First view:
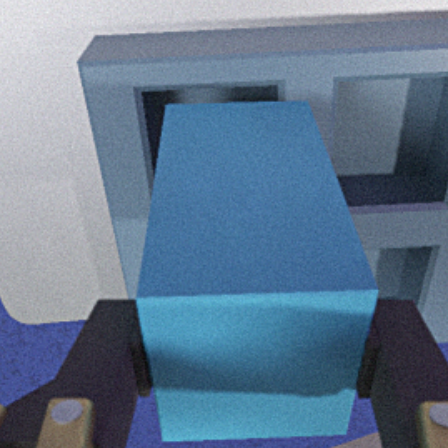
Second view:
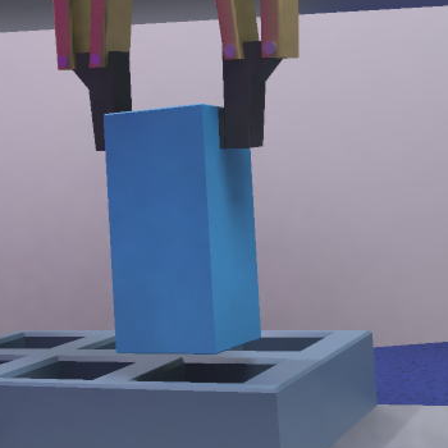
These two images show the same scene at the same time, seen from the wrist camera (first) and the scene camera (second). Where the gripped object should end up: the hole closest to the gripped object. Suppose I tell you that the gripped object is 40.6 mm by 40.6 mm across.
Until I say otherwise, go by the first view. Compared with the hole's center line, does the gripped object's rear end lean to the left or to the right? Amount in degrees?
0°
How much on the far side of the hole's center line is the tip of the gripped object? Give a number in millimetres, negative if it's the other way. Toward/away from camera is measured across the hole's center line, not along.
0.2
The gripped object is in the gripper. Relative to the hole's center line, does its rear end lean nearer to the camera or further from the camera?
further
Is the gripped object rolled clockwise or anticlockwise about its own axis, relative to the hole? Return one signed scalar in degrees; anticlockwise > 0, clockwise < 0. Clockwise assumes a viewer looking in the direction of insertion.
-1
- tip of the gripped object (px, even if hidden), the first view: (237, 169)
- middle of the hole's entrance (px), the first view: (214, 158)
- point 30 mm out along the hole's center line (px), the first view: (214, 201)
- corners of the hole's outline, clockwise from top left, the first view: (140, 93), (279, 86), (276, 212), (159, 218)
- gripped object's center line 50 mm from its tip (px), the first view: (245, 262)
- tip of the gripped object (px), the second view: (190, 345)
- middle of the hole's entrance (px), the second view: (209, 369)
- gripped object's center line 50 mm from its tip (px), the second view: (183, 213)
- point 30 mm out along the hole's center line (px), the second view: (204, 289)
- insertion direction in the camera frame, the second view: [0.07, 1.00, 0.01]
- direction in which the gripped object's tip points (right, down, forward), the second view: [0.06, 1.00, -0.02]
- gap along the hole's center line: 8.6 mm
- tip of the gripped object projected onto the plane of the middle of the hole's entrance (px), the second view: (192, 368)
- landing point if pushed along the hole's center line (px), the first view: (236, 157)
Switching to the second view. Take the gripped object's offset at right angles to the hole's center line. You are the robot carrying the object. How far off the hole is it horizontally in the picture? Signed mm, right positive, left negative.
-6.5 mm
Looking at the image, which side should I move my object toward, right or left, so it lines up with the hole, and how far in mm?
Right, 6.5 mm
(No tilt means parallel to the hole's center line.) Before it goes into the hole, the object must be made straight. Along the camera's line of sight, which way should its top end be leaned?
Toward the camera
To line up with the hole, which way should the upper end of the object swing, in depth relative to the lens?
Toward the lens
